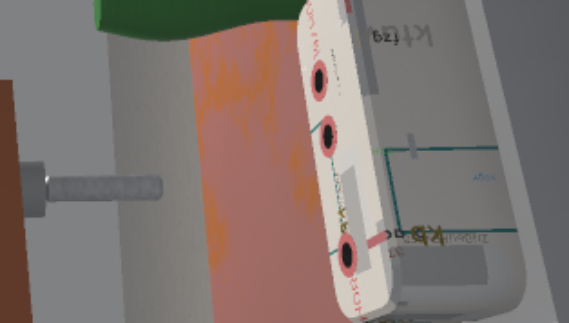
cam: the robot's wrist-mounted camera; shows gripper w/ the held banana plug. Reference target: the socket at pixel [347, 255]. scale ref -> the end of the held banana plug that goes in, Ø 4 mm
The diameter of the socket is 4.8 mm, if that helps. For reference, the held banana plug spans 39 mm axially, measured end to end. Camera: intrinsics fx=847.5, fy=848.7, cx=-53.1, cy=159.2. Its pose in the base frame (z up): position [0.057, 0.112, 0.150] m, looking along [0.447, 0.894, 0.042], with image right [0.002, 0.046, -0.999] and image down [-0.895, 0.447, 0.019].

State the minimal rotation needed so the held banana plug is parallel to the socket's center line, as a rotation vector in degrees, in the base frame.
[0, 0, 0]

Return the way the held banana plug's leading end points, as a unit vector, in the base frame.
[0.00, 0.00, -1.00]

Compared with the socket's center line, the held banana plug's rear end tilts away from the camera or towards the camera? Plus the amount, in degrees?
0°

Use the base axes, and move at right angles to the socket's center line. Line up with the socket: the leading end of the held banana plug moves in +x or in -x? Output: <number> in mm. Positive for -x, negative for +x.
0.7

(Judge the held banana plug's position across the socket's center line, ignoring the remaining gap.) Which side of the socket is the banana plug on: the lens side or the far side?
the lens side

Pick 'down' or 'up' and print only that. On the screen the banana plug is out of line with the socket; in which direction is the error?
up
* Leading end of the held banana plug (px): (161, 187)
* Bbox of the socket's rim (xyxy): [341, 242, 353, 268]
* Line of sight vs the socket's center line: 67°
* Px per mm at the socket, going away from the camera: 2.3
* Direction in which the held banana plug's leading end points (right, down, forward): [1.00, -0.02, -0.04]
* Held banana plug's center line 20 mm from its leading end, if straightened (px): (30, 189)
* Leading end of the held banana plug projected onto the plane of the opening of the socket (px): (420, 182)
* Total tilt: 0°
